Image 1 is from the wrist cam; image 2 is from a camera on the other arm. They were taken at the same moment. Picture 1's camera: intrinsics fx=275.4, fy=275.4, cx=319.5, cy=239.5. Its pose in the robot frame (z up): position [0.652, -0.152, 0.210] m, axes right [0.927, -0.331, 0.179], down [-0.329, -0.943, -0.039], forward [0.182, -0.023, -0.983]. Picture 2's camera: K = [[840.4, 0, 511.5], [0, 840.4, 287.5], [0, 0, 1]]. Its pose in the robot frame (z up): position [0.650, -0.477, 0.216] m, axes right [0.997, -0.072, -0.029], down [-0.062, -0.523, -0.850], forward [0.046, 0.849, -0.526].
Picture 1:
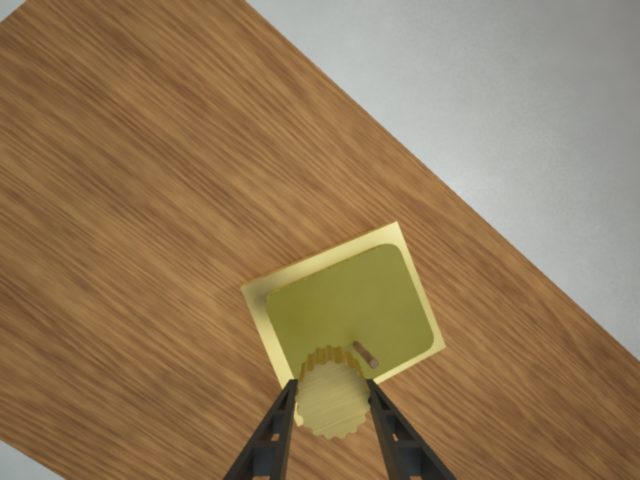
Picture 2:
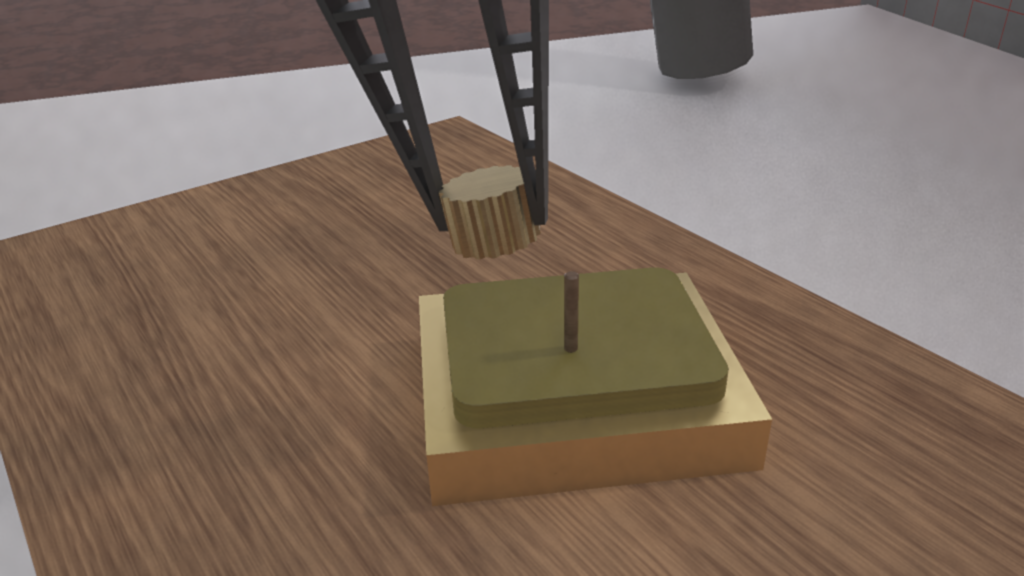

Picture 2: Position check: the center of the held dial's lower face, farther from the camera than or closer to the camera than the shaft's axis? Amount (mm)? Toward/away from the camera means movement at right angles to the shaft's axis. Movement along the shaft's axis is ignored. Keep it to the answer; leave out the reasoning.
Farther, 6.6 mm

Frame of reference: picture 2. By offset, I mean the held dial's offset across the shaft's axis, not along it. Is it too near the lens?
No

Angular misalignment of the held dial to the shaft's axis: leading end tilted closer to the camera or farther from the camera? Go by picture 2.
Closer

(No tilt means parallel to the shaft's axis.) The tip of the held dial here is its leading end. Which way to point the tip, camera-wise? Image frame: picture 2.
Away from the camera.

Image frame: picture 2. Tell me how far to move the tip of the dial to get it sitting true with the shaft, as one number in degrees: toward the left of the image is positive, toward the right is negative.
9°

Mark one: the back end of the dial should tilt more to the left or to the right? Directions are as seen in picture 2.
right
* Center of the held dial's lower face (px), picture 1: (330, 377)
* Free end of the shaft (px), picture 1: (374, 364)
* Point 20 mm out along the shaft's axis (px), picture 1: (390, 381)
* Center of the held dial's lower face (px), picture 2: (496, 238)
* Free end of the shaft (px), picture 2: (571, 274)
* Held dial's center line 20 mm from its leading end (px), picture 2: (484, 185)
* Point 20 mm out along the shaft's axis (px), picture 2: (572, 222)
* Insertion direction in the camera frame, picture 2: [0.03, 0.85, 0.53]
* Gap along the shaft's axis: 10.8 mm
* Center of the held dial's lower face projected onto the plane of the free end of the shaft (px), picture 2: (497, 265)
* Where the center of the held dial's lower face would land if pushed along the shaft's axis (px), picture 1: (326, 368)

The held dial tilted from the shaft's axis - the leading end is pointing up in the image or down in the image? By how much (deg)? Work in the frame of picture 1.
Down, 2 degrees

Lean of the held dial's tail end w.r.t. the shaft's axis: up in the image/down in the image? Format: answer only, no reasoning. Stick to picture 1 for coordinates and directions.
Up
